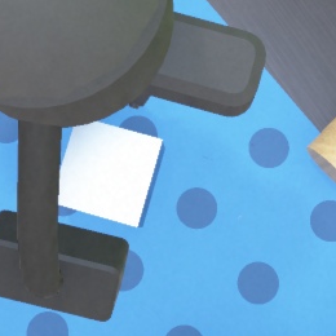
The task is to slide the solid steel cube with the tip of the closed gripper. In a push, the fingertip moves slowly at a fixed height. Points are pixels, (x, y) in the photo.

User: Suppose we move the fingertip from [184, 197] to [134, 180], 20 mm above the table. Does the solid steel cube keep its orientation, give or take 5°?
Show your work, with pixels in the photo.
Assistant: In the photo, it goes mostly left.
The center of mass is at [110, 173].
The push's line passes through the center of mass.
Pushing left, through the center of mass, slides it with almost no turn.
Answer: Yes
